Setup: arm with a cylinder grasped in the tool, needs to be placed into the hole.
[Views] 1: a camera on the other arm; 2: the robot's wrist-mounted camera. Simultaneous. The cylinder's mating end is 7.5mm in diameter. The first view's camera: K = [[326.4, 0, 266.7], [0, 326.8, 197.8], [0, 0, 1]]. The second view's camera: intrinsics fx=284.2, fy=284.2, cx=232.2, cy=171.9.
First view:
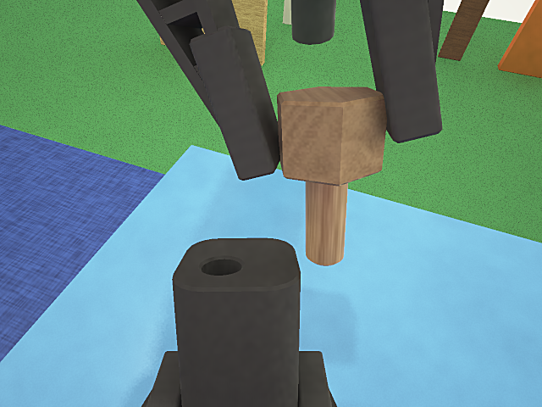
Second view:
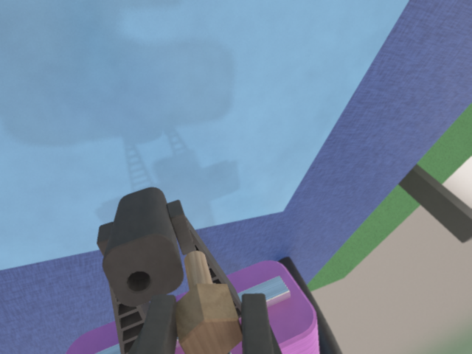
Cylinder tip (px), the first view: (324, 257)
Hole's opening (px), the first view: (221, 264)
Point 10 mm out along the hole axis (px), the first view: (219, 215)
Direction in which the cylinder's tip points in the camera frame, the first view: [0.05, 0.90, 0.43]
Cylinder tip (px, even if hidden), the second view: (194, 257)
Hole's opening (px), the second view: (138, 282)
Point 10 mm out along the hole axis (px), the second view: (138, 301)
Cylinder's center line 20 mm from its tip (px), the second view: (205, 304)
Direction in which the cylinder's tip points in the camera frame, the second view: [-0.28, -0.44, 0.86]
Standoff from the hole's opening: 0.8 mm
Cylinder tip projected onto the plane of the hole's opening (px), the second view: (194, 256)
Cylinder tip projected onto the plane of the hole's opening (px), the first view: (324, 260)
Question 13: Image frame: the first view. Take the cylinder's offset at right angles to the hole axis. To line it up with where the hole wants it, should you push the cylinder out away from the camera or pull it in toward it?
Pull in
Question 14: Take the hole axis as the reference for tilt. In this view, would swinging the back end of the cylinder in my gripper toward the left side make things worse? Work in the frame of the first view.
Yes
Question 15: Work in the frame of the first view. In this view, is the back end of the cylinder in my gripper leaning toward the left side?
Yes
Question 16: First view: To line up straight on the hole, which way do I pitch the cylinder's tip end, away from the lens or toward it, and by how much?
Toward the lens, 12.3°
